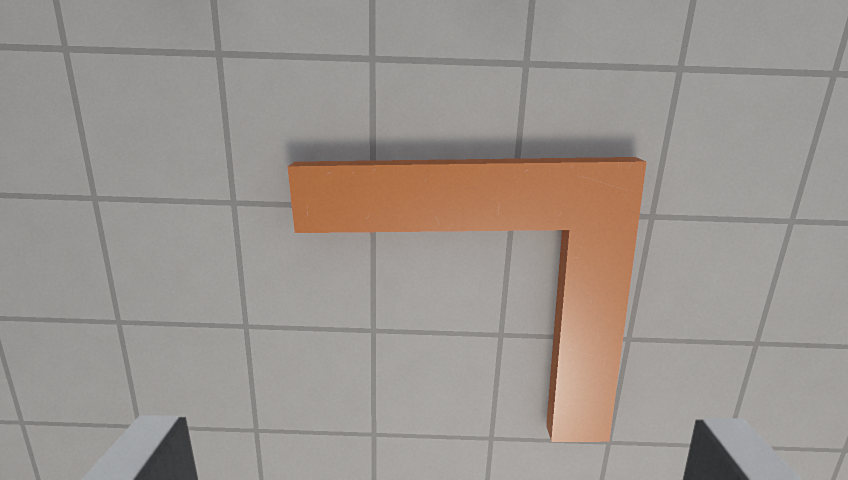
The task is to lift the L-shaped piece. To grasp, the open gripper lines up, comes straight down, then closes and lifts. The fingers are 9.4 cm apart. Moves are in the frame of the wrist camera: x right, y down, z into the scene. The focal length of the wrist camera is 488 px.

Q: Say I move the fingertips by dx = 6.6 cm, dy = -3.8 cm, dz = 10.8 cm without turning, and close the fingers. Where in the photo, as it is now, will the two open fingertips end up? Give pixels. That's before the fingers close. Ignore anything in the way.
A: [476, 251] and [704, 251]

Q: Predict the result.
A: It's held firmly, and lifts cleanly.

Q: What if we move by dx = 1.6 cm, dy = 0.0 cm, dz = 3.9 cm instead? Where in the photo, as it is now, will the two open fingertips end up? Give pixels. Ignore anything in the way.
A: [321, 393] and [667, 395]

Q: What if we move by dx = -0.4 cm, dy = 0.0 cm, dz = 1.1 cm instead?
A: [199, 436] and [638, 439]

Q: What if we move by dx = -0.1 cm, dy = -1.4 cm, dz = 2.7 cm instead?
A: [242, 354] and [624, 355]

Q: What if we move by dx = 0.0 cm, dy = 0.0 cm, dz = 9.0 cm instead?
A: [306, 351] and [556, 352]
